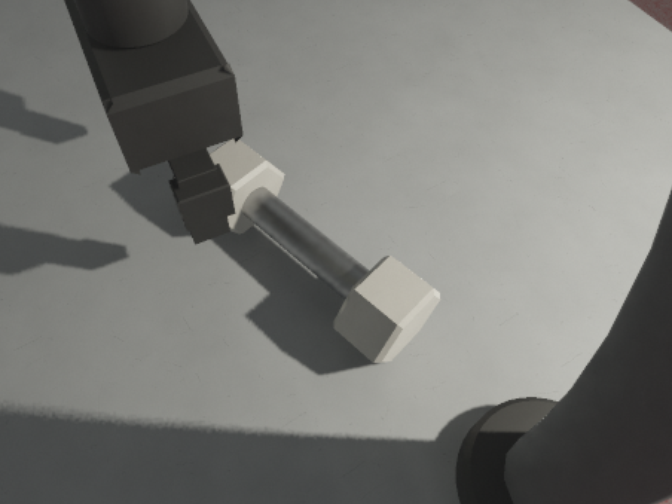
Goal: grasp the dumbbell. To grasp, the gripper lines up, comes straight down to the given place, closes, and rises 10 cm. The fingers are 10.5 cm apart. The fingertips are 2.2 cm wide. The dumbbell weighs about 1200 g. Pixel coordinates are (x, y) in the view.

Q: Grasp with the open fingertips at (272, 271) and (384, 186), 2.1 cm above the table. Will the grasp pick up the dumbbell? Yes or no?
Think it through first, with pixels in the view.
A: Way in: clear.
The fingers overlap it by 1.8 cm from their tips.
Width at the pads: 2.3 cm
Once gripped, the pads press on it head-on.
Weight: about 1200 g
Center of mass: (306, 243), 0.2 cm horizontally from the middle of where it's gripped
The pads can hold that.
Answer: Yes
